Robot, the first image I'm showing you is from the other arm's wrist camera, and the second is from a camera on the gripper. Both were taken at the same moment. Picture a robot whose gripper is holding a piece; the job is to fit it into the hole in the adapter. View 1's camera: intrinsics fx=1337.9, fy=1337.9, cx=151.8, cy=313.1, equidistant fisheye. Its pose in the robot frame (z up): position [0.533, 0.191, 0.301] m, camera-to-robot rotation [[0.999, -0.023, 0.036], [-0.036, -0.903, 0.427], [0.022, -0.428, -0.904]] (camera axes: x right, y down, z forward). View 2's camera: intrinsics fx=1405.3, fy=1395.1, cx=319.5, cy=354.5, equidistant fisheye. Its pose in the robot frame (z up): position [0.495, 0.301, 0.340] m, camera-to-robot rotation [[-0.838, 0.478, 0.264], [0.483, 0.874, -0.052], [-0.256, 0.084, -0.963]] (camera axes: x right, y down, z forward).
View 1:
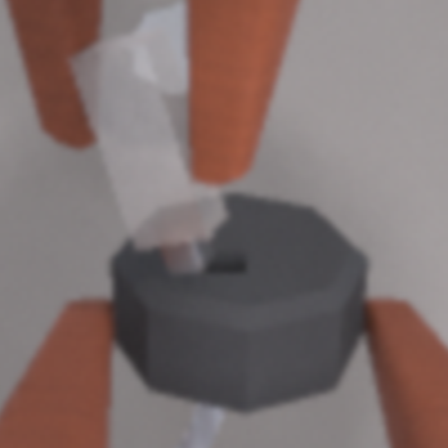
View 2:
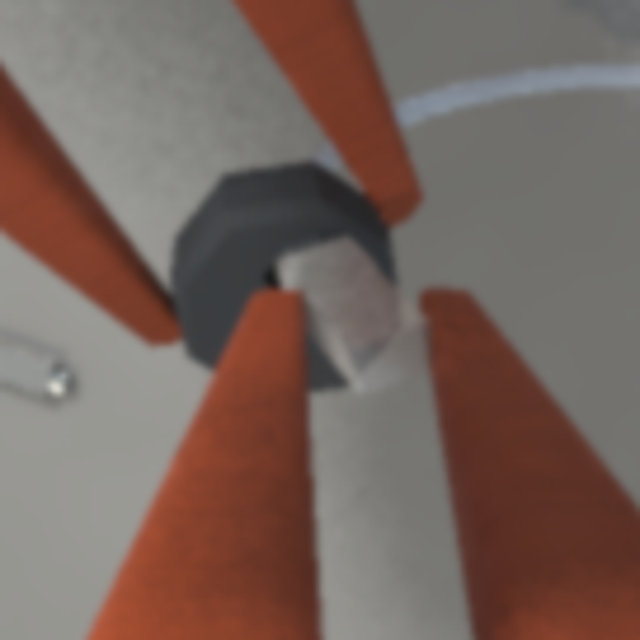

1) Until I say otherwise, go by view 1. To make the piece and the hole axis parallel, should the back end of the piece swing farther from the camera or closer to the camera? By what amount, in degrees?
9 degrees closer

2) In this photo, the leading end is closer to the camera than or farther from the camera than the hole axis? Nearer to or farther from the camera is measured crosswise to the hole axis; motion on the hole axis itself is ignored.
closer

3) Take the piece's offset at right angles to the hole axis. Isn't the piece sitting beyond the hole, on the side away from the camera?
No

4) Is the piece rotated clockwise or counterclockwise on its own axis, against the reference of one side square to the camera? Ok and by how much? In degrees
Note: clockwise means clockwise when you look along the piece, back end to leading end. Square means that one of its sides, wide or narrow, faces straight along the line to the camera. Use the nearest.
Unclear from this view: probably between 54 degrees clockwise and 0 degrees. I'd look again from closer, or from another side.

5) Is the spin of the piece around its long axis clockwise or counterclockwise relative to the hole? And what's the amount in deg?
Can't tell exactly from this view: somewhere between 35 degrees clockwise and 0 degrees. I'd look again from closer, or from another side.

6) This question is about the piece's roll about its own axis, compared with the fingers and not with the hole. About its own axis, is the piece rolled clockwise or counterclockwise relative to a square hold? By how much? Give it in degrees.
Unclear from this view: probably between 9 degrees clockwise and 27 degrees counterclockwise. A closer look or another angle would help.

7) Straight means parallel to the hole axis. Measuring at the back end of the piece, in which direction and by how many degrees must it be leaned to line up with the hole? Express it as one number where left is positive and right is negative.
-18°

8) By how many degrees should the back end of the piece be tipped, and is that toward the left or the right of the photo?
18°, toward the right.
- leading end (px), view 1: [192, 265]
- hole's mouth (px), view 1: [223, 261]
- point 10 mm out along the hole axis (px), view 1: [225, 198]
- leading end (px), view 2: [303, 255]
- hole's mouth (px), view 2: [287, 280]
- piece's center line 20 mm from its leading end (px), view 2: [357, 315]
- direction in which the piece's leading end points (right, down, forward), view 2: [-0.38, -0.48, 0.79]
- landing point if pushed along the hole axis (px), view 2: [303, 251]
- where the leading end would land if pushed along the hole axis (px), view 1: [192, 272]

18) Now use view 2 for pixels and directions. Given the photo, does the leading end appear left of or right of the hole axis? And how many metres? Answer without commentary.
0.002 m right
